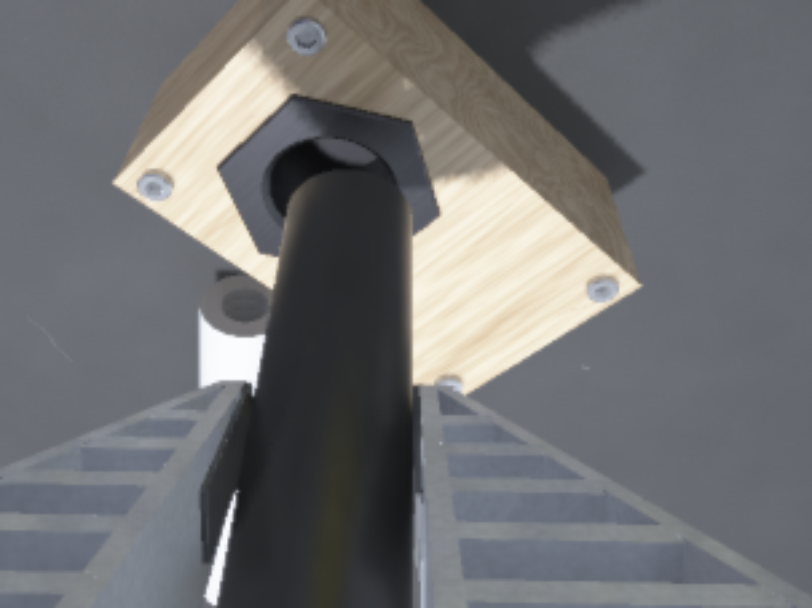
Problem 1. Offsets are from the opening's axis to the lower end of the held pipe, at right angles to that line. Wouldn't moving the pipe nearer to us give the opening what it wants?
No

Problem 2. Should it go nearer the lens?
No

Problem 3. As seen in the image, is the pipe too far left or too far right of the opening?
Too far right

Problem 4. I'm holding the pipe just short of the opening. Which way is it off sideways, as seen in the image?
Right.

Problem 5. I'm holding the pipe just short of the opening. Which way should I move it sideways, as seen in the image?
Left.

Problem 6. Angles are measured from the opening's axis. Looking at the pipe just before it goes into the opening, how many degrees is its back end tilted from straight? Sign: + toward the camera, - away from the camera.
-2°
